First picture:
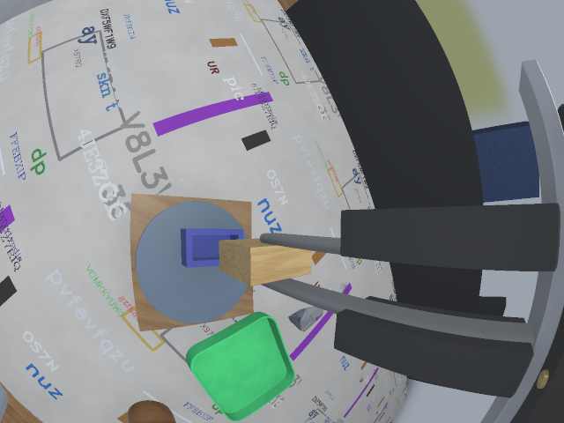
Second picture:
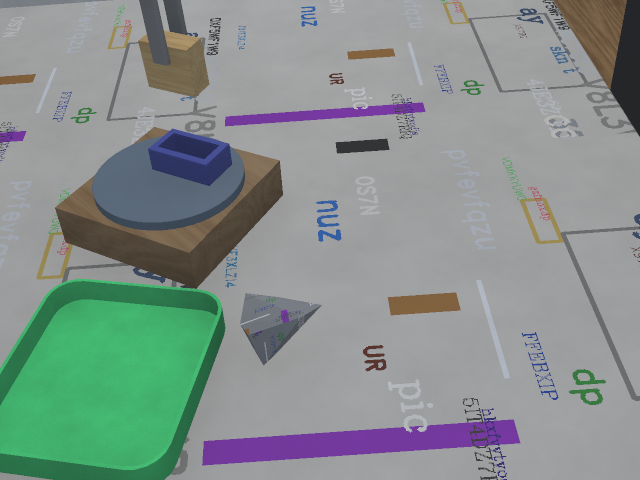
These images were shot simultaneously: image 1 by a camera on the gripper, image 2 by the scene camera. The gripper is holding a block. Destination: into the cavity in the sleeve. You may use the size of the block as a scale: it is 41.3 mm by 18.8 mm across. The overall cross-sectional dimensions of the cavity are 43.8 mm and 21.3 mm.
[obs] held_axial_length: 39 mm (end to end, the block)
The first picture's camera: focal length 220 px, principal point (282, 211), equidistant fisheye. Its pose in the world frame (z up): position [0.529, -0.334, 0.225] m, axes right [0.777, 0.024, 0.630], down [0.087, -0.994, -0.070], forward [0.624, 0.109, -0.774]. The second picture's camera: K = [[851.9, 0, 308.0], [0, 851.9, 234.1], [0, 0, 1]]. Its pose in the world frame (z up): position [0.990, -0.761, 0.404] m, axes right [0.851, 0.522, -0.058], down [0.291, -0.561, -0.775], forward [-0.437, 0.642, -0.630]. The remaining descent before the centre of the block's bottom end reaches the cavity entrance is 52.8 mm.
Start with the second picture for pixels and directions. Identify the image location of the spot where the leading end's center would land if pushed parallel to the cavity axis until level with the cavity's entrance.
(189, 146)
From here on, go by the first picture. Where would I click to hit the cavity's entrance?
(216, 247)
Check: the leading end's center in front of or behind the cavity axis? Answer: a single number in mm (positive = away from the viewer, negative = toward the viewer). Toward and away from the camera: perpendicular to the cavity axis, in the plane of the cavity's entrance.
1.0
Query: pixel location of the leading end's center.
(247, 252)
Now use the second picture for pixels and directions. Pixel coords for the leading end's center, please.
(179, 85)
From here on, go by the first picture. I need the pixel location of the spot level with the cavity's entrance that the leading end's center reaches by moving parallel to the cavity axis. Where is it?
(217, 247)
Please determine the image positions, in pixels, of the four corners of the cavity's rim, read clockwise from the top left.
(192, 235), (238, 234), (238, 258), (192, 260)
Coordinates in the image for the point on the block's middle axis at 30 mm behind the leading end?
(275, 260)
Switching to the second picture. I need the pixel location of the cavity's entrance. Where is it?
(188, 145)
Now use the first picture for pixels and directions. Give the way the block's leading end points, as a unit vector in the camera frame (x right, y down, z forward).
[-0.63, 0.02, 0.78]
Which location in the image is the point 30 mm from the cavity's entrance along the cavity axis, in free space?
(231, 250)
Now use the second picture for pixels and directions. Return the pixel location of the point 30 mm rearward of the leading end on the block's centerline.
(171, 49)
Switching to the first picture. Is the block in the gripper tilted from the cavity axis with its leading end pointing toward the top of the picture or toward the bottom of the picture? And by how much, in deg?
up, 3°
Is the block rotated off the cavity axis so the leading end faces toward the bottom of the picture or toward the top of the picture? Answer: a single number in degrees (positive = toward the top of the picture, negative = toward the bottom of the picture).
3
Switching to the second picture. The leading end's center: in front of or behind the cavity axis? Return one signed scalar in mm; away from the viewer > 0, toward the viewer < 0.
-0.7
